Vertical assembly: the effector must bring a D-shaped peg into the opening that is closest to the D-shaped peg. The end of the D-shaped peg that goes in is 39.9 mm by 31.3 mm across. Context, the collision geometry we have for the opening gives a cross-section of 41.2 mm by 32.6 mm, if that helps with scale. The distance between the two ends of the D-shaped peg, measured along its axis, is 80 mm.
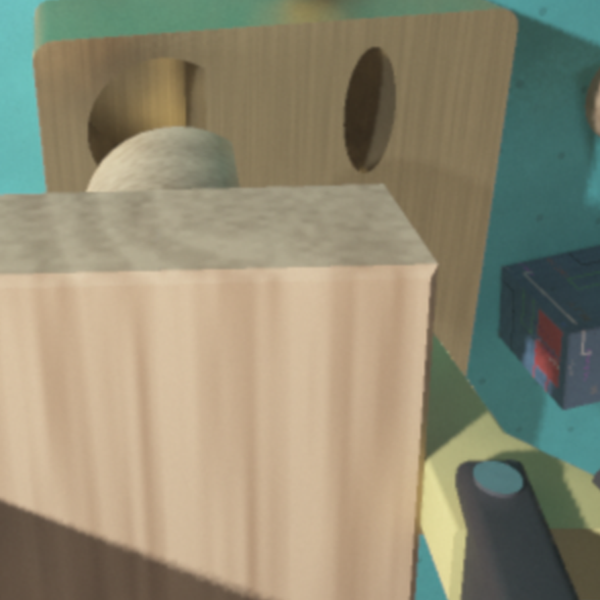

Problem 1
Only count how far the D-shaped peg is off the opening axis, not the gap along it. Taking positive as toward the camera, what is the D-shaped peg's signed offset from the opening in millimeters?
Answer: +3.6 mm
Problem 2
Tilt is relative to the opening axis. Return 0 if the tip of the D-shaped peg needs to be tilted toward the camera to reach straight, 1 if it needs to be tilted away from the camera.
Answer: 0
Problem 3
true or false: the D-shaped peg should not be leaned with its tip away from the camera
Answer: true
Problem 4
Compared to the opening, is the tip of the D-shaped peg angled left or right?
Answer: Right.
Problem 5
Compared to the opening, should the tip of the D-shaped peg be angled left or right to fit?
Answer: Left.
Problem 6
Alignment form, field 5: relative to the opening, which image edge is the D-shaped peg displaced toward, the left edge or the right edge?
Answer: Left edge
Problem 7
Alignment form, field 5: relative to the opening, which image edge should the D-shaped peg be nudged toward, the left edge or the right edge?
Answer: Right edge
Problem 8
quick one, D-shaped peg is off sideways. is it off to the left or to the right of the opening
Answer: to the left
